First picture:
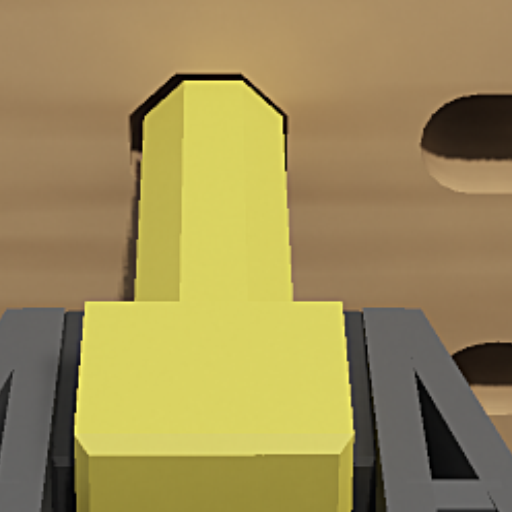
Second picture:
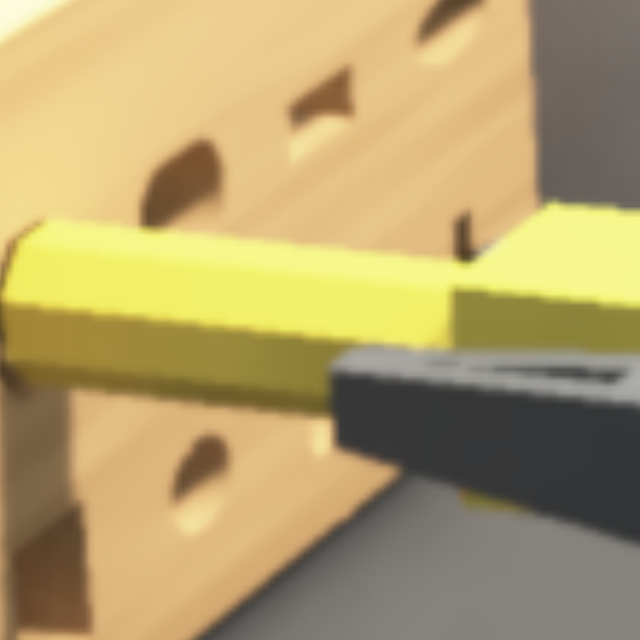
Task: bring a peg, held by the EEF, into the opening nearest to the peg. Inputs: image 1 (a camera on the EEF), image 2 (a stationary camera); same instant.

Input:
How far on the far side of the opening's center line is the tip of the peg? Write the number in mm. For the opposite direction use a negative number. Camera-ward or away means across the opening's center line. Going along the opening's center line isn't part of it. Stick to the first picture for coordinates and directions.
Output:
-1
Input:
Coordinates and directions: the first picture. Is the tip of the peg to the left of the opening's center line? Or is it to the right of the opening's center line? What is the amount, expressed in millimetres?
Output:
0 mm
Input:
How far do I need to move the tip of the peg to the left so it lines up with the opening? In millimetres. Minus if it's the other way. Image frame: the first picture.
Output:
0
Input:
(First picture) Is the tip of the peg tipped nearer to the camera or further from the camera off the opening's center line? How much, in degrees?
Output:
0 deg
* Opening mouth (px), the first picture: (208, 144)
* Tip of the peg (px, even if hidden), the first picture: (213, 139)
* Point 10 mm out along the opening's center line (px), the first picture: (208, 198)
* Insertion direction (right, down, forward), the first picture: [0.00, -0.45, 0.89]
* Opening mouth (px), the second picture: (31, 311)
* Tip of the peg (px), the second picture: (35, 304)
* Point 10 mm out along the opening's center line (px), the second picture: (137, 323)
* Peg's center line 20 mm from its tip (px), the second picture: (249, 327)
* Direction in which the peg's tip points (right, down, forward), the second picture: [-0.88, -0.11, 0.46]
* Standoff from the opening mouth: 0 mm
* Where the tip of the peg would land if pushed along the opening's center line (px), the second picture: (33, 303)
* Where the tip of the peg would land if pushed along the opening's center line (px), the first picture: (213, 139)
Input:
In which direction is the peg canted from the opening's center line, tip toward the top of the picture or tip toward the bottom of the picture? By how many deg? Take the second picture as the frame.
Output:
0 deg
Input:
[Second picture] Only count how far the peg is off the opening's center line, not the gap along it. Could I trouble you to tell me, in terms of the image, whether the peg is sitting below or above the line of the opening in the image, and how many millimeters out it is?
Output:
Above, 1 mm
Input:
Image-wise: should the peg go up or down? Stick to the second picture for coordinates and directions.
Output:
Down
